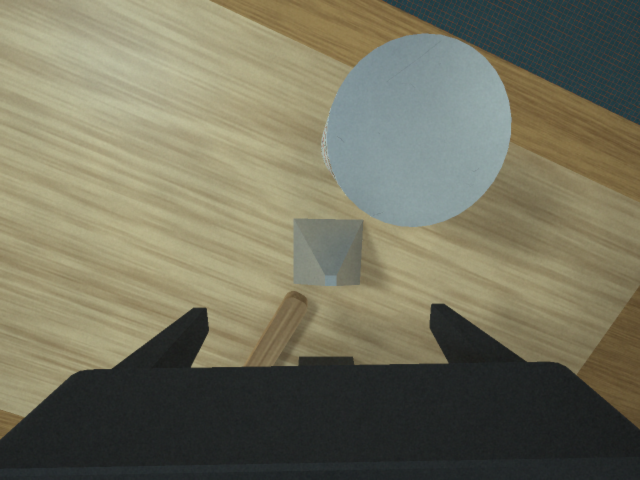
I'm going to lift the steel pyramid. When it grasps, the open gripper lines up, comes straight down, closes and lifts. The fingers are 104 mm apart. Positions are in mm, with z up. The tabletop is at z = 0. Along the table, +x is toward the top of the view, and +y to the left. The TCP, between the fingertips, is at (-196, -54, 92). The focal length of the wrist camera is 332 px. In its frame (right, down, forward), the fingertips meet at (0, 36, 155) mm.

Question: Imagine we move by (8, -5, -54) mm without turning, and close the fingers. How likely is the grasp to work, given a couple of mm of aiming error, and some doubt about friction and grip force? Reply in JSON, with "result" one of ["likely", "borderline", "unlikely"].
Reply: {"result": "borderline"}
